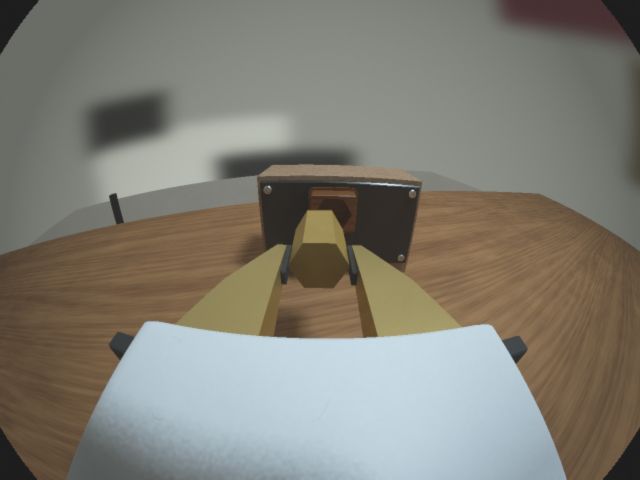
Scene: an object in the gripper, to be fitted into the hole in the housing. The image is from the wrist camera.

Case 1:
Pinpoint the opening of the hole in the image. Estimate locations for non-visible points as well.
(333, 214)
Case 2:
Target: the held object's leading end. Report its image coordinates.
(319, 229)
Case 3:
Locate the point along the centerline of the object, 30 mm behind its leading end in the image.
(319, 264)
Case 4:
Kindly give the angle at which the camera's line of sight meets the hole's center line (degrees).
21 deg
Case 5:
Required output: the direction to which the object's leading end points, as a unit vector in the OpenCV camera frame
[0.00, -0.46, 0.89]
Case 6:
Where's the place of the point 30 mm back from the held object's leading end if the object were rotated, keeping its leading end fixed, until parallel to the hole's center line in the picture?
(317, 264)
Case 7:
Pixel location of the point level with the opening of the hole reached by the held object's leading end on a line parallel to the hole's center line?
(320, 207)
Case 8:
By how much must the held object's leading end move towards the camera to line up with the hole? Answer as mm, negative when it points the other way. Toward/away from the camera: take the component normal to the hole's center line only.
-4.7
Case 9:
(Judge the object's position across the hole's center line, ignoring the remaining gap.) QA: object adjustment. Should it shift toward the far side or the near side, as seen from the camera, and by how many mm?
Far side, 4.7 mm
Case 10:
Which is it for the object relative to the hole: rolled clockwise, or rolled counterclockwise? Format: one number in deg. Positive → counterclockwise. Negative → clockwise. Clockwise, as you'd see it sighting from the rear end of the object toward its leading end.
0
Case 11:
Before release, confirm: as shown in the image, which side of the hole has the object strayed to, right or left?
Left
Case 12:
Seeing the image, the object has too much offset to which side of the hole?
The left
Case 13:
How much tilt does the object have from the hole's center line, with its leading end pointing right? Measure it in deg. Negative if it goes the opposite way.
-1
